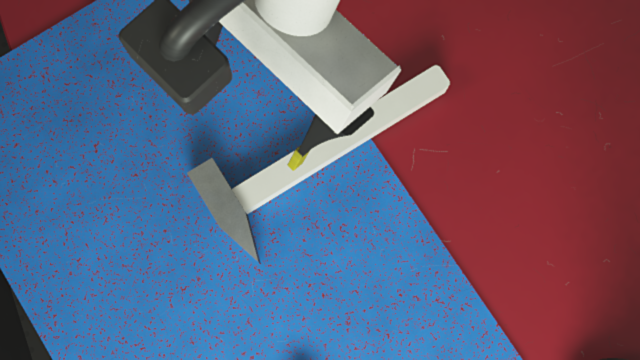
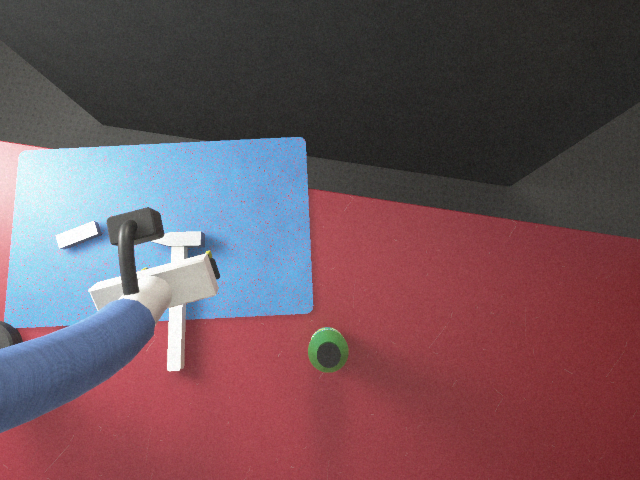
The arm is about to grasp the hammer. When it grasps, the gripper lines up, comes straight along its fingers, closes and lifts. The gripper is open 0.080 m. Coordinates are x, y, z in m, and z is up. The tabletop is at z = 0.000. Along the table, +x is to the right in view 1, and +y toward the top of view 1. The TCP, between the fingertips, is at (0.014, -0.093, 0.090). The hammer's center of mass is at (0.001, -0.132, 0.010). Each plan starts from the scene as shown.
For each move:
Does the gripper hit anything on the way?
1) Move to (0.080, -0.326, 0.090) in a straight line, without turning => No
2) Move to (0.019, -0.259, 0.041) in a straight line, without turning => No
